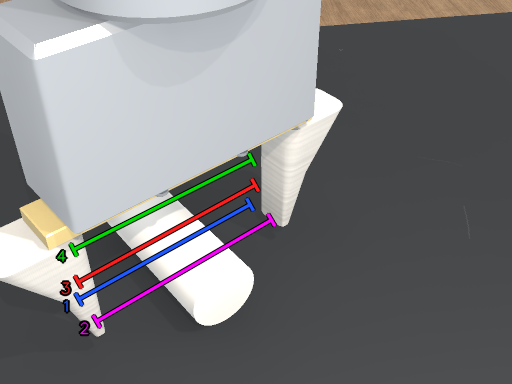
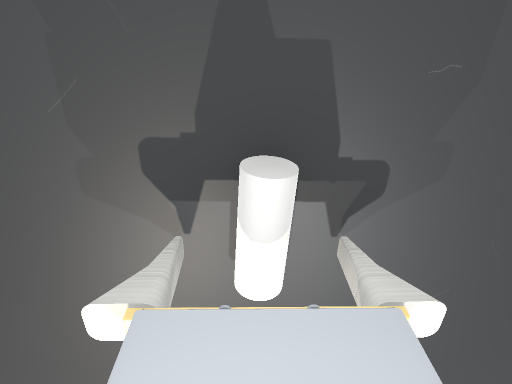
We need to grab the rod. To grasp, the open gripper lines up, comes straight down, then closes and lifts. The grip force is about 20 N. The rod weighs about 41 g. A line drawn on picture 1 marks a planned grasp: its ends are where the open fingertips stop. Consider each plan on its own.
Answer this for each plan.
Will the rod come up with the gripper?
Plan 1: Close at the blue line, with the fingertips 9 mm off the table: Yes
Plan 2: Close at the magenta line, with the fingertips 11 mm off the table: Yes
